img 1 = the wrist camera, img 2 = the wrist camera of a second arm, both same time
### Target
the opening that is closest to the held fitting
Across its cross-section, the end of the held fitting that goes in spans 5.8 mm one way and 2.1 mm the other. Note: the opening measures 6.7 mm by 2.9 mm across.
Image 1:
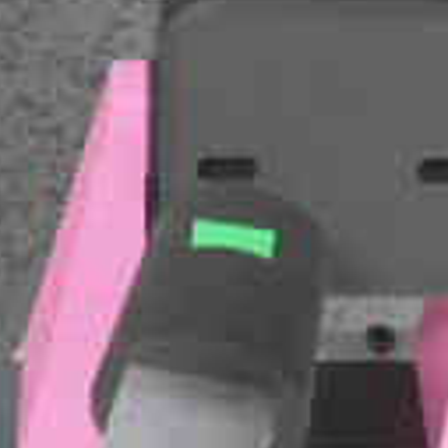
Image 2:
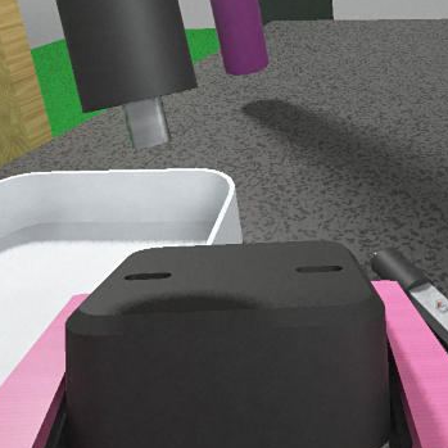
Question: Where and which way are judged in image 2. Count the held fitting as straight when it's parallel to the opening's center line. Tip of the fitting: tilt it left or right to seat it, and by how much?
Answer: Left by 12°
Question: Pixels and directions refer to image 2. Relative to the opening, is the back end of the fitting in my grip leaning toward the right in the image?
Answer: No
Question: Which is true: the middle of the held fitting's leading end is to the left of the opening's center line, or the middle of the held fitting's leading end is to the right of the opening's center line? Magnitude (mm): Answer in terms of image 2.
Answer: Right, 1.0 mm
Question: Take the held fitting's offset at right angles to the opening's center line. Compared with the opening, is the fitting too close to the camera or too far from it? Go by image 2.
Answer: Too far
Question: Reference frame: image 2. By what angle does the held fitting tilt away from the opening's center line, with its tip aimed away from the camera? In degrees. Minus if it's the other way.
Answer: 2
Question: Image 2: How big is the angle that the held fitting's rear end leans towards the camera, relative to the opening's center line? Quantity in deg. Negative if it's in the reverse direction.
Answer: 2
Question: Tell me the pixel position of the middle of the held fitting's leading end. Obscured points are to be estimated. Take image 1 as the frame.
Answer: (247, 221)
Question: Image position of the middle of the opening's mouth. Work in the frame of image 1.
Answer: (227, 169)
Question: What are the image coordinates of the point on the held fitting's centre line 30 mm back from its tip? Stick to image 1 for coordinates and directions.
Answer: (203, 391)
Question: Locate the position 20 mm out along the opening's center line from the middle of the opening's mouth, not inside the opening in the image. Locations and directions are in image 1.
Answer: (240, 242)
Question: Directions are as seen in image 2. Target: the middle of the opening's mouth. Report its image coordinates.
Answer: (148, 276)
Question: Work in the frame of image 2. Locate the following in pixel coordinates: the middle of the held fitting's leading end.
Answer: (152, 145)
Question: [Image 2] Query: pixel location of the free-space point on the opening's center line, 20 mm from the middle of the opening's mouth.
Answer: (144, 133)
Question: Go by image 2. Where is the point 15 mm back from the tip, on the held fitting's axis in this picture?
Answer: (128, 44)
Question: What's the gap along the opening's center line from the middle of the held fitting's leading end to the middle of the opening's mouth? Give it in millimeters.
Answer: 18.2 mm
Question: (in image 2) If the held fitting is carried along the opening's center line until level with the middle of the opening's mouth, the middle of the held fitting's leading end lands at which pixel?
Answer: (155, 273)
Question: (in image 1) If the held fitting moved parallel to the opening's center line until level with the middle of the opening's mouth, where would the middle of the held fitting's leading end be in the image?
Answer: (234, 157)
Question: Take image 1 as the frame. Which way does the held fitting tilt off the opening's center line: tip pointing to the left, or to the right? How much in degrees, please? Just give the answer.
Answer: Right, 11°
